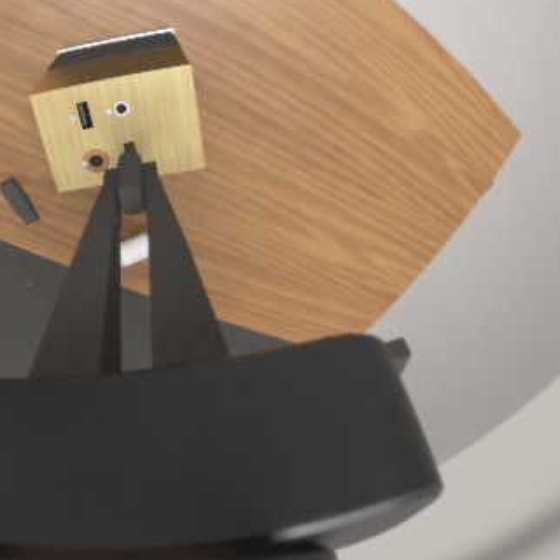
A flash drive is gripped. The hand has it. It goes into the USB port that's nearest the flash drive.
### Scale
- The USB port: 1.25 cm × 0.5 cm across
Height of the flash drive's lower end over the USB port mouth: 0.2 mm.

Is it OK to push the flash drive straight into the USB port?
Yes. It's lined up and straight, so slide it straight in.
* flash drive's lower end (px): (131, 155)
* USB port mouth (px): (131, 154)
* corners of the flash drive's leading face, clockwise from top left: (123, 144), (133, 142), (138, 166), (128, 168)
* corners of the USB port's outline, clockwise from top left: (122, 143), (134, 141), (139, 166), (128, 168)
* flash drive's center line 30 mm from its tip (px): (131, 188)
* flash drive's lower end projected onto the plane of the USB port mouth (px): (131, 155)
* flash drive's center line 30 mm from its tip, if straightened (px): (131, 188)
